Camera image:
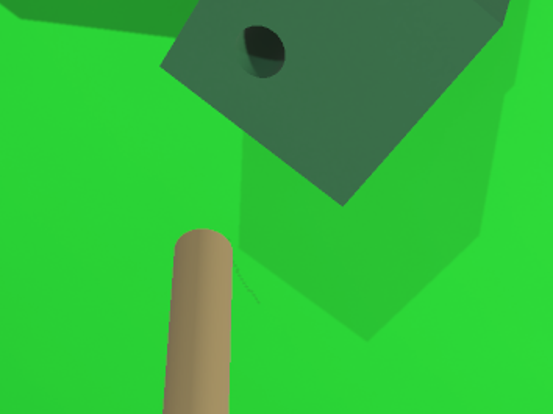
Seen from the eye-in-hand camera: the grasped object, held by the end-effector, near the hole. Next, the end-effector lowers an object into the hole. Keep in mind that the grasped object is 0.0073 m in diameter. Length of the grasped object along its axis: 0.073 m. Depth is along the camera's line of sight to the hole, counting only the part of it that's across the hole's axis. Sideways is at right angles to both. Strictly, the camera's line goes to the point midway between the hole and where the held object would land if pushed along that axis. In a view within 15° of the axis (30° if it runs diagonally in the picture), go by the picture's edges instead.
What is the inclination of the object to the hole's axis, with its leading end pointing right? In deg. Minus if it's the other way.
-17
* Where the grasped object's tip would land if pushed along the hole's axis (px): [286, 95]
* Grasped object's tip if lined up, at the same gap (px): [168, 202]
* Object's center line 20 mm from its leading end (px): [197, 366]
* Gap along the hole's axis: 41 mm
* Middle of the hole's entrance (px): [259, 52]
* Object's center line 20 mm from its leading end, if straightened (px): [150, 348]
